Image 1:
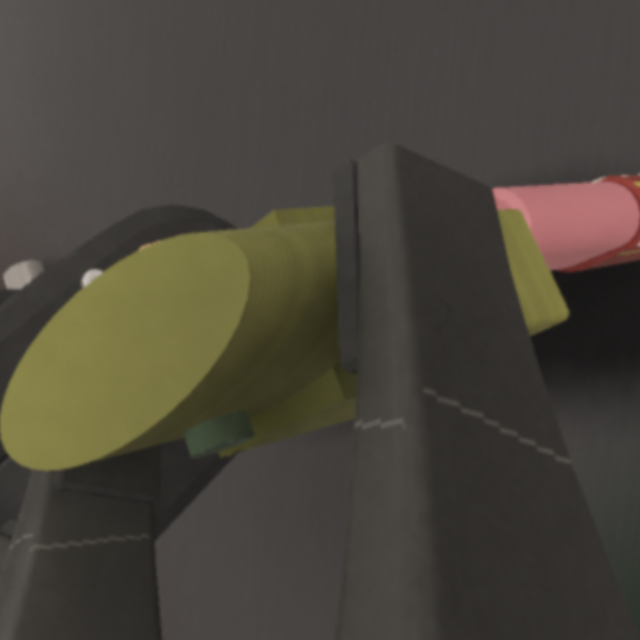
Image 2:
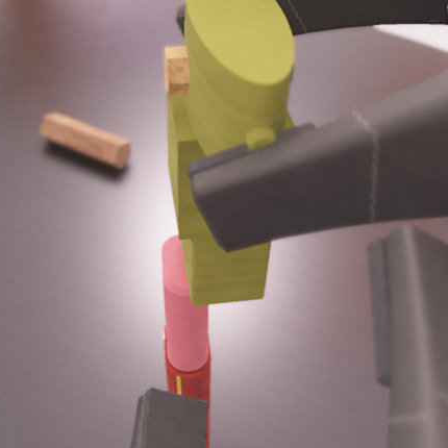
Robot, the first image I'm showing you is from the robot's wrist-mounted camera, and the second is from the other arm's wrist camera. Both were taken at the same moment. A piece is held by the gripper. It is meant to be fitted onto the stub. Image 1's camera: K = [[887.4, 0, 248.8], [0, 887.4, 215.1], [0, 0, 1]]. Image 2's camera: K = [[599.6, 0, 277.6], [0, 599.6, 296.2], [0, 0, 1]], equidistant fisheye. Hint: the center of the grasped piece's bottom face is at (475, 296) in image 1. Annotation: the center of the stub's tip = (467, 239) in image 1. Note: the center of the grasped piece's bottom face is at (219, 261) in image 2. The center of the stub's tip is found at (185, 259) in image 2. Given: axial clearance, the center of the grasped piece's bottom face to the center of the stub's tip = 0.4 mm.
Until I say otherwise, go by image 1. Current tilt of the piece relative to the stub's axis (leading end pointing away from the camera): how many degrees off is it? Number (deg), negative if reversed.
0

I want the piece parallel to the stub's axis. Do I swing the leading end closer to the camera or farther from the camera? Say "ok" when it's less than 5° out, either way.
ok

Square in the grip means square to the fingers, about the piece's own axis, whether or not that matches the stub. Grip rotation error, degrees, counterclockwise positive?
+3°

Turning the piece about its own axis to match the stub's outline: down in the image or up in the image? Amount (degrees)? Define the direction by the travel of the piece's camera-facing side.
down, 4°
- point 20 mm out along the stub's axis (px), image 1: (351, 253)
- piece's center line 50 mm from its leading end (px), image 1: (107, 366)
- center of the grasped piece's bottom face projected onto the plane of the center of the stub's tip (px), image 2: (219, 263)
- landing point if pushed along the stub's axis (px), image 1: (477, 296)
